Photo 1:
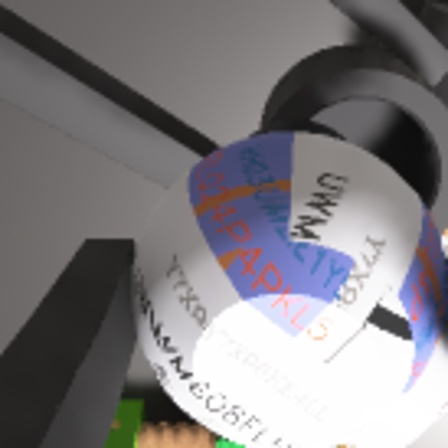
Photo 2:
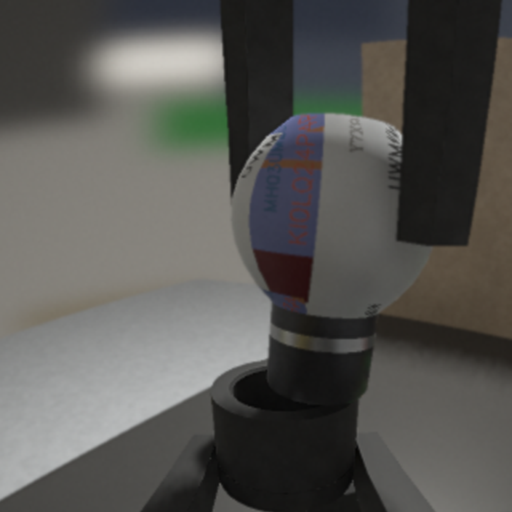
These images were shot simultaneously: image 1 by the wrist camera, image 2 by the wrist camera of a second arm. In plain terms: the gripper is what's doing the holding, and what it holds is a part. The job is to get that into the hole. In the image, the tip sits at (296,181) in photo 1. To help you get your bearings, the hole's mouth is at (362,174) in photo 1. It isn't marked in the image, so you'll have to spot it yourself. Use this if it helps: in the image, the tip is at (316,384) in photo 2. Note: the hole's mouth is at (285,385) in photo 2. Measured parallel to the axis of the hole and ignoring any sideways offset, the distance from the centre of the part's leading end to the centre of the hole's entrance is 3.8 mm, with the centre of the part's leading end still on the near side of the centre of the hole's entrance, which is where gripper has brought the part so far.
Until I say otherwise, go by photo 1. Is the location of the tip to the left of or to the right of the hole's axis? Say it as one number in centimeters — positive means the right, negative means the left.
-1.05
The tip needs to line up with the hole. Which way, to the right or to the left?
right
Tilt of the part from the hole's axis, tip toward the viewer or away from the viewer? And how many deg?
toward, 5 deg
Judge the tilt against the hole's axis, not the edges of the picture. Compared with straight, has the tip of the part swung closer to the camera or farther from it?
closer
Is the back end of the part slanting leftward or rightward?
It slants leftward.
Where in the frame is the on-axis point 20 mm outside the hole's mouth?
(372,216)
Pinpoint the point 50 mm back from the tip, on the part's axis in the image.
(286,358)
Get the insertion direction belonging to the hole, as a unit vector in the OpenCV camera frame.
[0.02, -0.32, 0.95]
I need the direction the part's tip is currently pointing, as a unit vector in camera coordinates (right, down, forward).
[0.05, -0.40, 0.91]
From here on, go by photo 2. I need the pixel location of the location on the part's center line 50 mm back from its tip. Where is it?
(341,140)
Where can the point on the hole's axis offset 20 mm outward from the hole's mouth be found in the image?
(284,300)
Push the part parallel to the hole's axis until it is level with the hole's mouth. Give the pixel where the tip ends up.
(316,400)
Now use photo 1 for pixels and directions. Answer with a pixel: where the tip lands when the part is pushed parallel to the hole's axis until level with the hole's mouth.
(296,174)
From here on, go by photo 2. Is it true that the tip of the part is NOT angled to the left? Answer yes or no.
no
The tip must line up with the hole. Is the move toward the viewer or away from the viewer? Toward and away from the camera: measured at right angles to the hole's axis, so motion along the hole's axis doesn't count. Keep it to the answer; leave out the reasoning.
away
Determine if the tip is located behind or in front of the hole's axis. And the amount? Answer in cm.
in front, 0.79 cm
